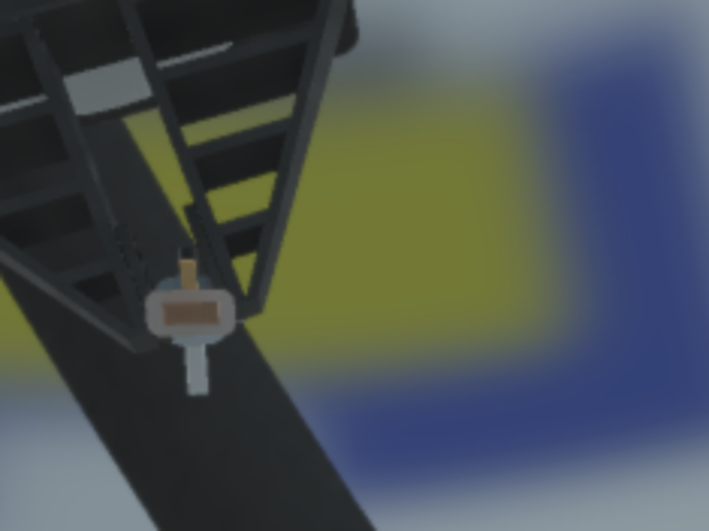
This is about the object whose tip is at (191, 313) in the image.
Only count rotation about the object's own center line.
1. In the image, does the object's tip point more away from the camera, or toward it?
toward
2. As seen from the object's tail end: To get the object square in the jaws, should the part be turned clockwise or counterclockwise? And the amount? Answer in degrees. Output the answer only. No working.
clockwise, 17°
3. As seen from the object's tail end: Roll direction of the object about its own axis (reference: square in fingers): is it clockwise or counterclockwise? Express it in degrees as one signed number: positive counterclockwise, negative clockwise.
17
